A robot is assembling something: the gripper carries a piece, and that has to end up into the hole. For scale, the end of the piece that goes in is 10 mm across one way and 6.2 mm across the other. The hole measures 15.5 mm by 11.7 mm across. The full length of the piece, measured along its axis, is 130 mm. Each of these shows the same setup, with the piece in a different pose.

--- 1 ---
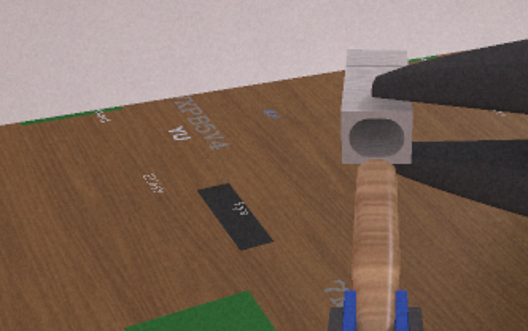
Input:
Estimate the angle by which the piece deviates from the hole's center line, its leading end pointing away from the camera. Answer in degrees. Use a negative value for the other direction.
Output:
0
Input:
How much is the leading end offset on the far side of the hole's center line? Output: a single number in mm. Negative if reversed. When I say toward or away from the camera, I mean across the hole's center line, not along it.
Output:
0.0
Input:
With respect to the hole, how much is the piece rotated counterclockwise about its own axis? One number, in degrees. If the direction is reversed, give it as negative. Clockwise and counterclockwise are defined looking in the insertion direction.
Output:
0
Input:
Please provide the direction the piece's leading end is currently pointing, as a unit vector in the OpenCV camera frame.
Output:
[-0.01, -0.53, 0.85]

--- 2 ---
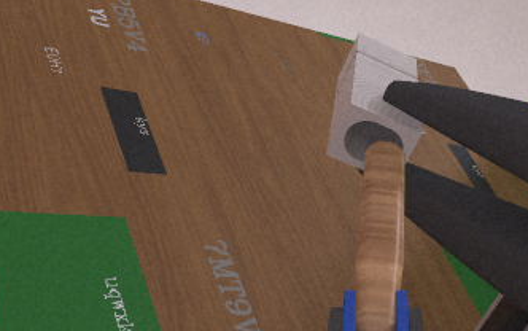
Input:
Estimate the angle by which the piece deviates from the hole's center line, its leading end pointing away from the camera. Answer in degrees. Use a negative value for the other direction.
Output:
-3
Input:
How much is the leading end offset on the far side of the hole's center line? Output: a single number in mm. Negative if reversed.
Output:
+0.5
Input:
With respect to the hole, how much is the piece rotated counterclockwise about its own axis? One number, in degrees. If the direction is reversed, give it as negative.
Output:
+19
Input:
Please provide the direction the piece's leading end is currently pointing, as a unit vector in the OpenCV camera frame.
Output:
[0.02, -0.59, 0.80]

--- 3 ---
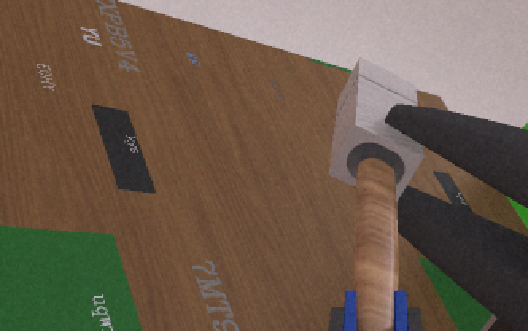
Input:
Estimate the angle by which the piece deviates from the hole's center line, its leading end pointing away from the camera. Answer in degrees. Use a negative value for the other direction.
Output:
0
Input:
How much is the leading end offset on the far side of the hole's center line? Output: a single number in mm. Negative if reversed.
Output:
-0.2
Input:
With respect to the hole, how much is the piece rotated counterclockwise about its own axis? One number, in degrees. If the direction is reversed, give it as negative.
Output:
0
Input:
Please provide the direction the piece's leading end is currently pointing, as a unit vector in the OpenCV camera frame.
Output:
[-0.01, -0.53, 0.85]

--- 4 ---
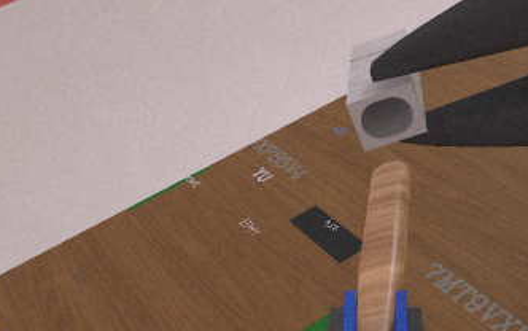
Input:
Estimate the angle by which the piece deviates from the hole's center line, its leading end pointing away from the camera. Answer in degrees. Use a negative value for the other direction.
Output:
+1
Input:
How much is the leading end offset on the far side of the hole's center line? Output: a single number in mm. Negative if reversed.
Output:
+1.6
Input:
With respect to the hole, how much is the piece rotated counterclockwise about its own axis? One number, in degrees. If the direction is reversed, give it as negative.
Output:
0
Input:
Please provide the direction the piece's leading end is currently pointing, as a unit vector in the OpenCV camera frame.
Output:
[0.04, -0.52, 0.85]

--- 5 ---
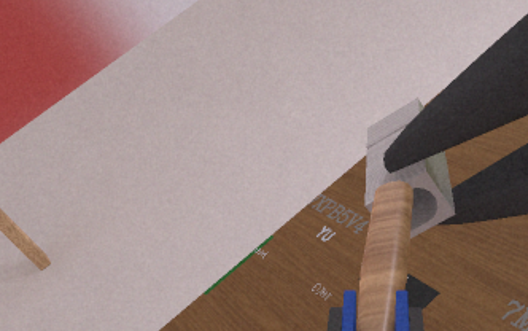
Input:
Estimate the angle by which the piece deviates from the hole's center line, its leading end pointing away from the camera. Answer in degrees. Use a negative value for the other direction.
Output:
+6
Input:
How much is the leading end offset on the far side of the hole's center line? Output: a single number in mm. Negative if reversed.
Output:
-9.8
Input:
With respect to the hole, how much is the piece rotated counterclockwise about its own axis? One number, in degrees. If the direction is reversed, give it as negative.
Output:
-20
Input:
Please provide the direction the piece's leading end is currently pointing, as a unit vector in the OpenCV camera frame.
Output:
[0.06, -0.45, 0.89]

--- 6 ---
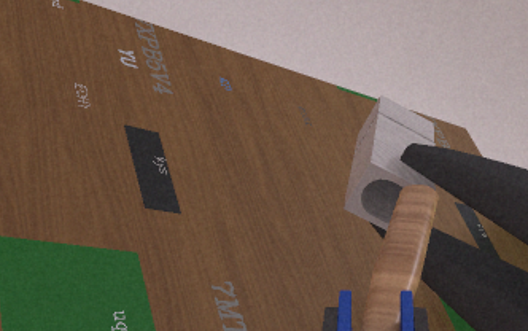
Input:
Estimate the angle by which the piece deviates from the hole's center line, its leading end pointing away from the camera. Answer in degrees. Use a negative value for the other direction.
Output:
+4
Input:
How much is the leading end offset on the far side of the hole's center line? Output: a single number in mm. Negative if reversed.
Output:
-4.7
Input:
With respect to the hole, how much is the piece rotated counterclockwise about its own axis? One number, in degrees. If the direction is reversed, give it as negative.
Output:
+28
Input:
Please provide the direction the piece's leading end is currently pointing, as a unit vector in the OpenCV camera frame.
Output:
[0.14, -0.43, 0.89]

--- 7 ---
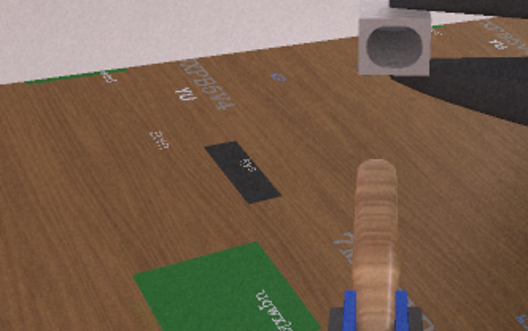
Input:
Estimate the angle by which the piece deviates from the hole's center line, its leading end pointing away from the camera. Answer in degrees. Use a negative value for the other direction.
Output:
0
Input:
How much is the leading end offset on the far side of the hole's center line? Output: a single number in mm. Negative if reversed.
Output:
+22.5
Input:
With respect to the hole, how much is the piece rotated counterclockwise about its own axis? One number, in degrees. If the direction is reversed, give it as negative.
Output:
0
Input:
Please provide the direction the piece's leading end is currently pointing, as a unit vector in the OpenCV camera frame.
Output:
[-0.01, -0.53, 0.85]

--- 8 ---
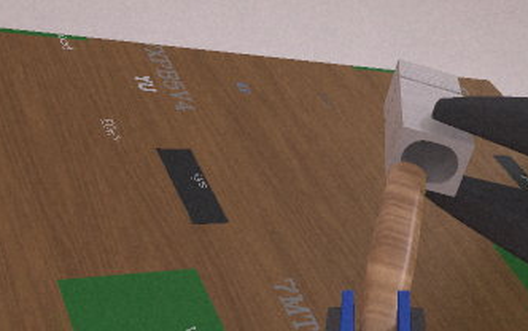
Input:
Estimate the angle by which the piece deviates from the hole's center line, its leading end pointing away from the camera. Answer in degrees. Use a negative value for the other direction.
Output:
+1
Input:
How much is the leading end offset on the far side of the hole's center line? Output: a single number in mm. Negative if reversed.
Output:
-0.8
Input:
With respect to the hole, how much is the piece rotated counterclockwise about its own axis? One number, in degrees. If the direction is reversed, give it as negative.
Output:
-1
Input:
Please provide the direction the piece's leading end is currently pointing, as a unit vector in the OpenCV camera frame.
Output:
[0.10, -0.52, 0.85]
